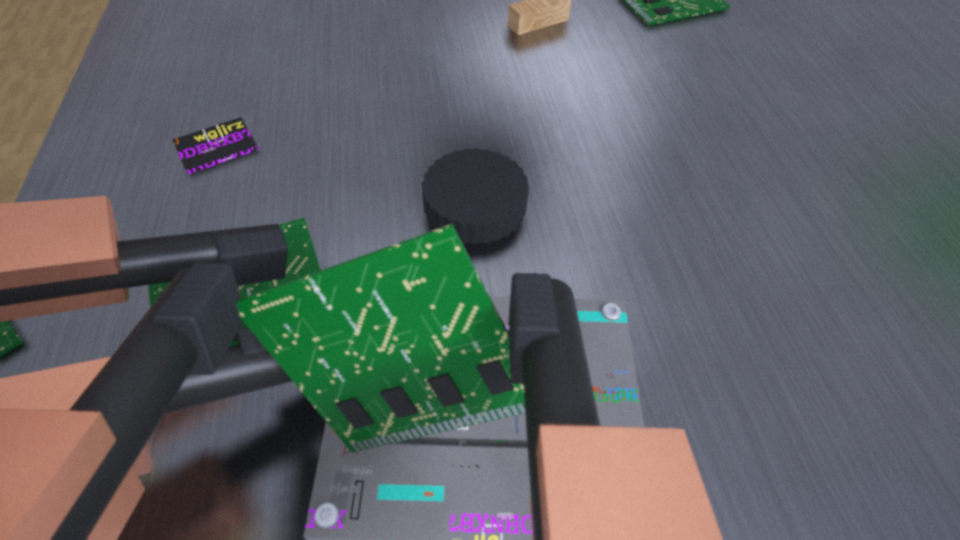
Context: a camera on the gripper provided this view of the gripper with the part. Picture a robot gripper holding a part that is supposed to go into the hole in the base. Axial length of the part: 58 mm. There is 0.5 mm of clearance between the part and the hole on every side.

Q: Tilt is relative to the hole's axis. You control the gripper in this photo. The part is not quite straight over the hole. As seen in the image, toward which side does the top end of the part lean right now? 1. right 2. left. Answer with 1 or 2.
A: 2
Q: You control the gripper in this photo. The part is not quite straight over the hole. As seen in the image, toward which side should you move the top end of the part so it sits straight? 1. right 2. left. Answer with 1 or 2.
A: 1
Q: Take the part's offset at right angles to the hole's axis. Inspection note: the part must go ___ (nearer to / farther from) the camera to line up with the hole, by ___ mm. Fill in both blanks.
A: Farther from, 1.6 mm
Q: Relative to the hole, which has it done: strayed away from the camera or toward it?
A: toward
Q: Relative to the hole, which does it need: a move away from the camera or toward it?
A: away
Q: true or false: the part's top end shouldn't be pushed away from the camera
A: true
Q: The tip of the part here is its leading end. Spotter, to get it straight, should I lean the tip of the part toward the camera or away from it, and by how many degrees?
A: Away from the camera, 26°
